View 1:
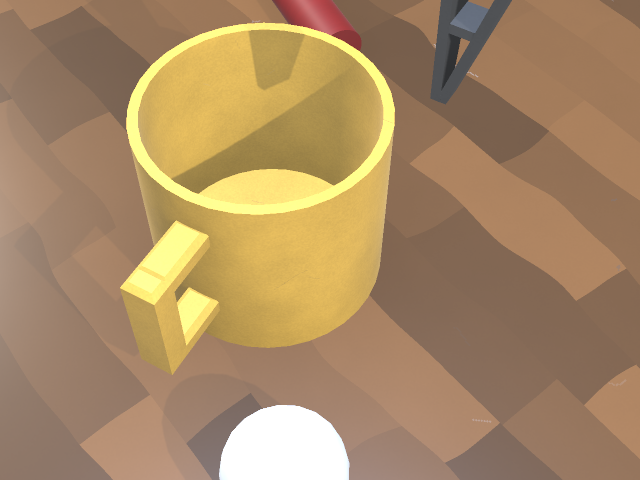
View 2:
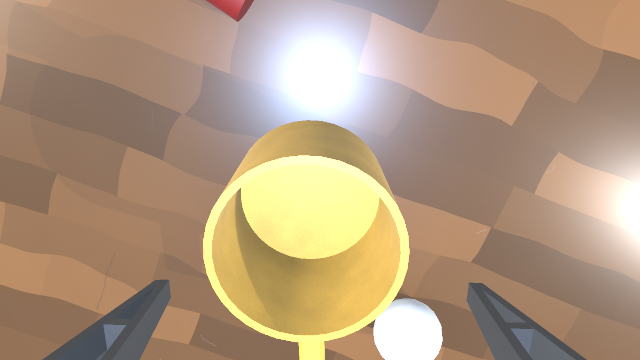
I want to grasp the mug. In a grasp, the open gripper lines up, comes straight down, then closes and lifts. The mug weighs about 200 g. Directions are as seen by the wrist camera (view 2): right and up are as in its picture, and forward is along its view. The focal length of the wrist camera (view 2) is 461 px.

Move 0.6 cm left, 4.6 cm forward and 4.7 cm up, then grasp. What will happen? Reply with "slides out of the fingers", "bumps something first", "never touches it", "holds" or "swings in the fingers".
slides out of the fingers
